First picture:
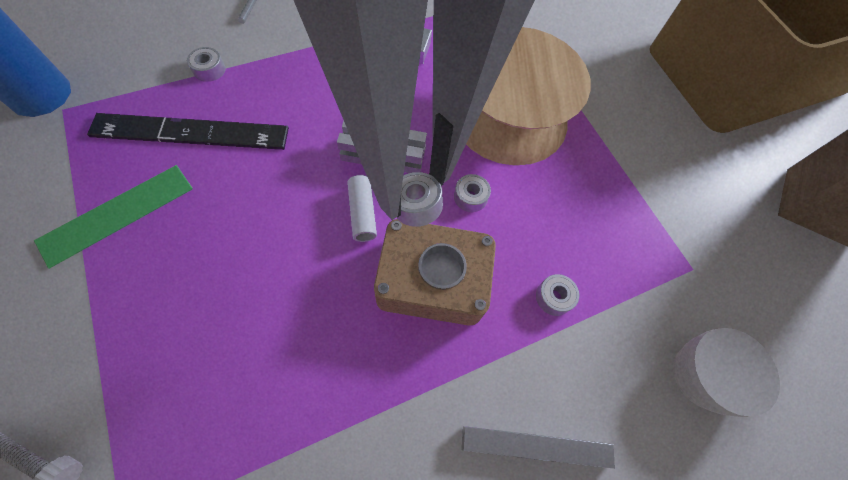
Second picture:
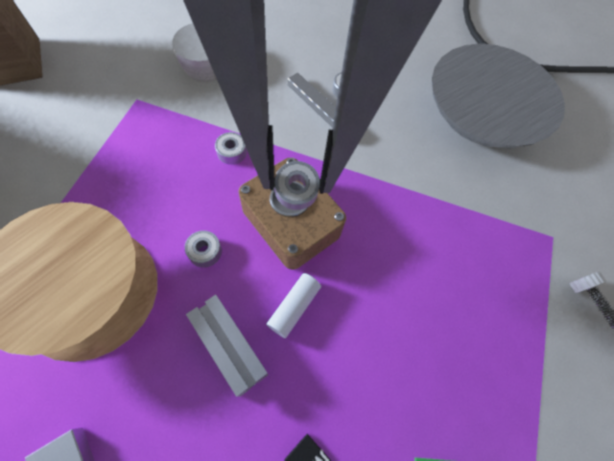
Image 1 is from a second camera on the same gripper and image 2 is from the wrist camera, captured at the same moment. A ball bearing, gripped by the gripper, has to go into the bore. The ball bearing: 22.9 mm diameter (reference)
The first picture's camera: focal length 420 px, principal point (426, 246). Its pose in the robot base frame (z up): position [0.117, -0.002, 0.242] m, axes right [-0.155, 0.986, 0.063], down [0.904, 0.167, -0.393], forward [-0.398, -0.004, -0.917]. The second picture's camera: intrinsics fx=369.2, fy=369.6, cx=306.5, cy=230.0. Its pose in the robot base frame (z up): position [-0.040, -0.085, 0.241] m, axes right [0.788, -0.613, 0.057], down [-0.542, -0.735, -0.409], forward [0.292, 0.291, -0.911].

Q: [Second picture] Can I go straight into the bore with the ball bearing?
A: Not yet. Tilt the ball bearing's top 12° away from the viewer, pivoting on its lower end. Shift the ball bearing 0.004 m to the left and 0.019 m away from the viewer. Then guide it straight in.
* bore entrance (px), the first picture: (442, 265)
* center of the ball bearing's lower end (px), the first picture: (417, 205)
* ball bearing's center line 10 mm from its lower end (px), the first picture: (415, 192)
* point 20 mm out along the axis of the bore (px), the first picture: (446, 250)
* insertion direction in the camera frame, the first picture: [-0.06, 0.39, 0.92]
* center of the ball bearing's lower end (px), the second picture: (296, 189)
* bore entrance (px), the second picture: (290, 197)
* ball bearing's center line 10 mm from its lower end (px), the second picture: (297, 182)
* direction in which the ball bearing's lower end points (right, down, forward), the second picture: [-0.06, 0.21, 0.98]
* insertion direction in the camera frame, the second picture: [-0.06, 0.41, 0.91]
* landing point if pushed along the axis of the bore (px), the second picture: (294, 224)
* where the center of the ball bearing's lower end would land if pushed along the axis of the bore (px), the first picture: (414, 244)
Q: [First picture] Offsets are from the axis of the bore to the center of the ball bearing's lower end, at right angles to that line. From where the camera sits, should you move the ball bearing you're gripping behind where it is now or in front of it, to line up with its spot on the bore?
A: In front
